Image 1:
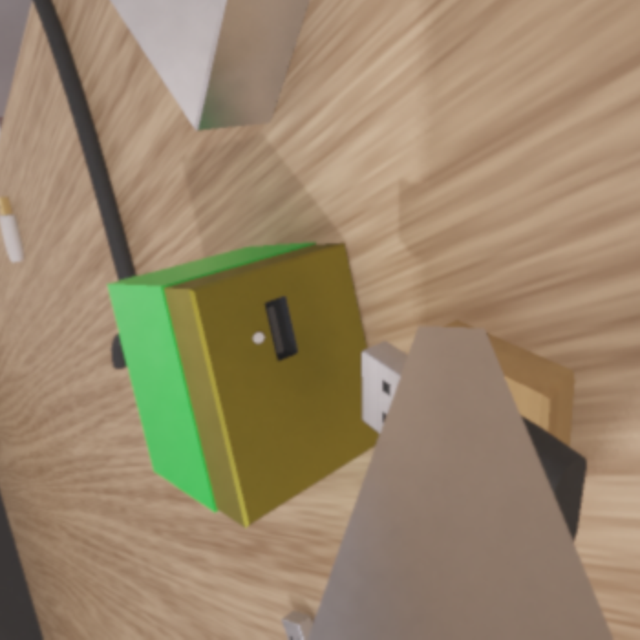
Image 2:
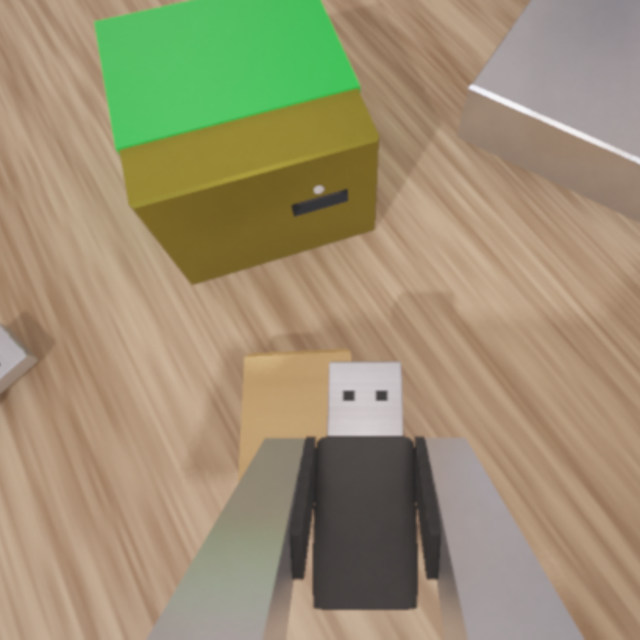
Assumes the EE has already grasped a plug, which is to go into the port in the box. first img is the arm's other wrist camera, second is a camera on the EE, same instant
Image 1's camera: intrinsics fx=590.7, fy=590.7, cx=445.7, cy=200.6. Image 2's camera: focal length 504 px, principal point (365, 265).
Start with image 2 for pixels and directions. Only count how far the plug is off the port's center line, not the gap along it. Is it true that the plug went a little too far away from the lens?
No

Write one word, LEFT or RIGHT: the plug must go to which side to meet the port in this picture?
RIGHT

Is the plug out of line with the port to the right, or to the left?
left

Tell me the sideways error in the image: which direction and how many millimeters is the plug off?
Left, 2.4 mm

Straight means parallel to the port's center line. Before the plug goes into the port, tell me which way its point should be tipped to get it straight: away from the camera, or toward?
Toward

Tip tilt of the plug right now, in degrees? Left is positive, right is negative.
-19°
